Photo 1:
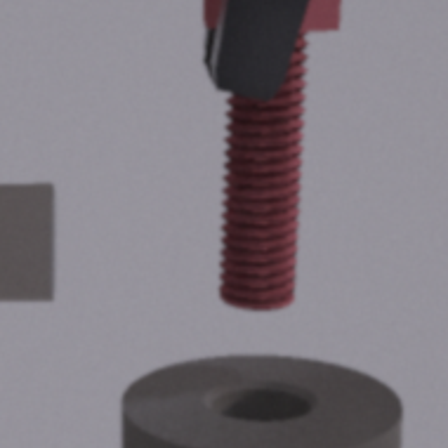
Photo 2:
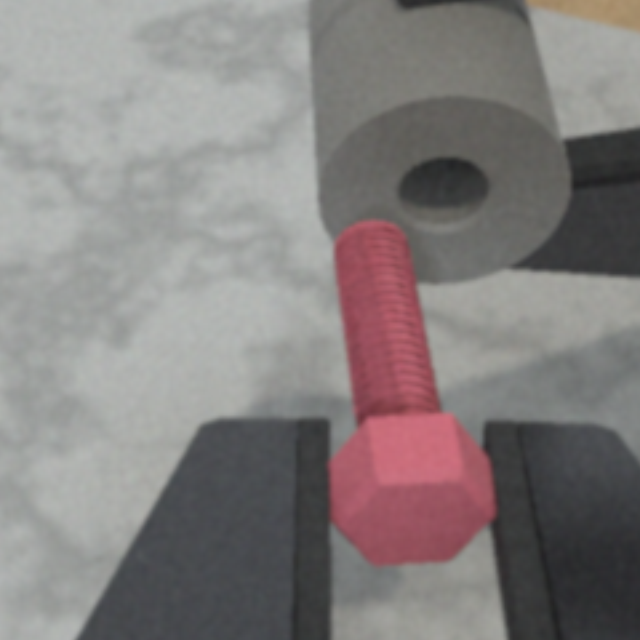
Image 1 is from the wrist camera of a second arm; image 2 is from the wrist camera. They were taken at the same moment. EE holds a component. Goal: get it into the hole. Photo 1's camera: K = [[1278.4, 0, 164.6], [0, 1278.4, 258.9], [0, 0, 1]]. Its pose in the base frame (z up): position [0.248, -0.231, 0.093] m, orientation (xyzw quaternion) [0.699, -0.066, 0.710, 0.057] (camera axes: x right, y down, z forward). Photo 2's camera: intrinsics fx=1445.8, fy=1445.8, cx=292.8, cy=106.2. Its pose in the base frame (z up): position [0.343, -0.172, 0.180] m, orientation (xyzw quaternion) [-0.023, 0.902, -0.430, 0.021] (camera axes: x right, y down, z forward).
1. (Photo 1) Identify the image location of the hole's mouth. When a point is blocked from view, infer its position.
(261, 400)

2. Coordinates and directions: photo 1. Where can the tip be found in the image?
(256, 299)

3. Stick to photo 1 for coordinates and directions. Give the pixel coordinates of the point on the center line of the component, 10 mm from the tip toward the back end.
(262, 171)

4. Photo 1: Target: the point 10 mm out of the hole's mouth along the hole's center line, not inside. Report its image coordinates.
(263, 266)

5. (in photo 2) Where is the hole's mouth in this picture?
(444, 195)

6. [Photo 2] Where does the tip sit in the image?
(370, 247)

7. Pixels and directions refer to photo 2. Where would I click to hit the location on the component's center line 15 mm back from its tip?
(395, 396)

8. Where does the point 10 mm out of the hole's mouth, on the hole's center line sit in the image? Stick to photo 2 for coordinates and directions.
(458, 285)

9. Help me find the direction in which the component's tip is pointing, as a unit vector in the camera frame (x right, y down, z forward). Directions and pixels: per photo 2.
[-0.07, -0.60, 0.79]

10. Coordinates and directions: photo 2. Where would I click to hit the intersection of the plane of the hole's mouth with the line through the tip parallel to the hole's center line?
(365, 196)

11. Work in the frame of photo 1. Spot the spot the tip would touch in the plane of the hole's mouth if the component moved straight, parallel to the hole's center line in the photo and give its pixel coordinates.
(255, 370)

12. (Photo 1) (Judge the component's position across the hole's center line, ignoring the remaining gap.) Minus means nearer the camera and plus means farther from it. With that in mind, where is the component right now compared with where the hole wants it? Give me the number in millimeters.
+6 mm

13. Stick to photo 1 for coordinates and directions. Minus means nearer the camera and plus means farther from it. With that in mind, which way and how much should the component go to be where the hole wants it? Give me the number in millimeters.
-6 mm

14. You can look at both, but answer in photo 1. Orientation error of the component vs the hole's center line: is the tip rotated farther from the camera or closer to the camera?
Farther

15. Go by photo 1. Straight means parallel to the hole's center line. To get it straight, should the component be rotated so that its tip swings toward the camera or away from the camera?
Toward the camera

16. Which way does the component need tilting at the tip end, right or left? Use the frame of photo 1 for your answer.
Right

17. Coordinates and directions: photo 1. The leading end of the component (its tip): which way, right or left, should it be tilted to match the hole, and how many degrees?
Right, 2°

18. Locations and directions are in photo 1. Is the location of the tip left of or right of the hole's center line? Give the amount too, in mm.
0 mm
